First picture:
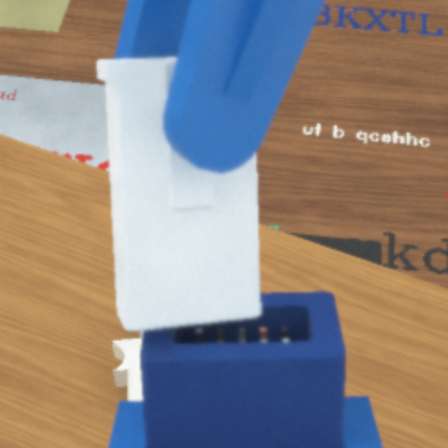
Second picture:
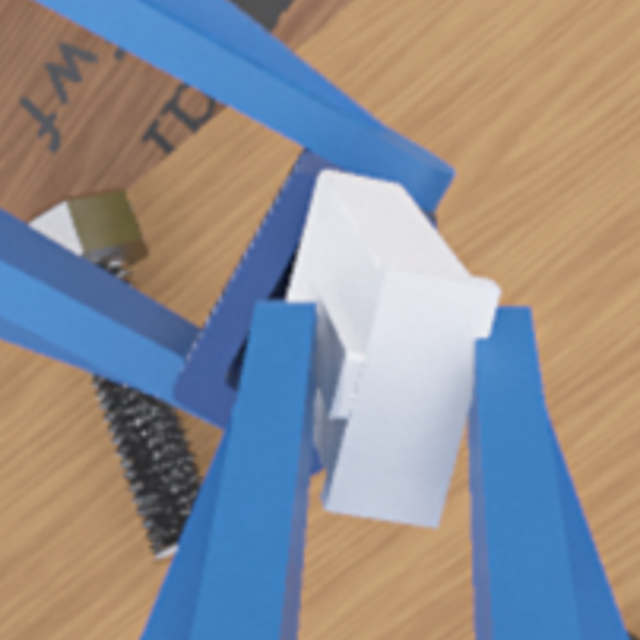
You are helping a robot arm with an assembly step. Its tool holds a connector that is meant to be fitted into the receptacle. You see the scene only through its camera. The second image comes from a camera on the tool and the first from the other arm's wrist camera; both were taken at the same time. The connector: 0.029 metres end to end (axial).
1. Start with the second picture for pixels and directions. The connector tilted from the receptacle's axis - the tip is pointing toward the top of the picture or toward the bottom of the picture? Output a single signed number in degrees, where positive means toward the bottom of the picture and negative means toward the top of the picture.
-6
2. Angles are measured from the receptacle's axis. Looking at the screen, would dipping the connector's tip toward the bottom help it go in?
Yes
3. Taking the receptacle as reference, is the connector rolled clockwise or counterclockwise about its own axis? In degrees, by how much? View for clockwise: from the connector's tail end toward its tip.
15° counterclockwise
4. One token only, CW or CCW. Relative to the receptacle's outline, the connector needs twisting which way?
CW
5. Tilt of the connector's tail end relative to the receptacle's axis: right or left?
right
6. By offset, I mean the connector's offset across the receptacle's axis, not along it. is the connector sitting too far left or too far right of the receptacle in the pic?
too far right
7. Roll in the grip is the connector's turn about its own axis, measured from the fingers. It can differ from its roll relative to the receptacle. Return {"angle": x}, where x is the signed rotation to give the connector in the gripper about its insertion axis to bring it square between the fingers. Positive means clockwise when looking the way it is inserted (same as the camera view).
{"angle": -13}
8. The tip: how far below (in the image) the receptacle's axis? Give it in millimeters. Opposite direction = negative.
-5.4
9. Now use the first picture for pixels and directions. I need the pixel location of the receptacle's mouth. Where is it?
(241,324)
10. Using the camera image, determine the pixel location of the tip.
(188,315)
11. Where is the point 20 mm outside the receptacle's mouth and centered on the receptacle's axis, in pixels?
(238,162)
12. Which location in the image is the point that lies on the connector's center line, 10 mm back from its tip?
(184,230)
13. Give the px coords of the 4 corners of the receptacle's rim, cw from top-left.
(174,308), (308,305), (313,341), (170,344)
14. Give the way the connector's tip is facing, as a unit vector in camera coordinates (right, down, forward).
[0.03, 0.99, 0.14]
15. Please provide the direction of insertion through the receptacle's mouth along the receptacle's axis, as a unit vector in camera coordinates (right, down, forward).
[0.03, 0.93, 0.37]
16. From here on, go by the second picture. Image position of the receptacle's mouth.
(306,323)
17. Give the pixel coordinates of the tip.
(340,264)
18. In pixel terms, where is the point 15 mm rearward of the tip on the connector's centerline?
(373,325)
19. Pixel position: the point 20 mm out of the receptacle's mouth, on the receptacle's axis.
(290,391)
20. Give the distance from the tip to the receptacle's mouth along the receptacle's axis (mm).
1.3
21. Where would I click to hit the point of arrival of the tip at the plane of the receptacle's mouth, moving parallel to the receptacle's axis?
(340,260)
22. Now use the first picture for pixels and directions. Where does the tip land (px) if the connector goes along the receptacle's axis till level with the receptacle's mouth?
(188,325)
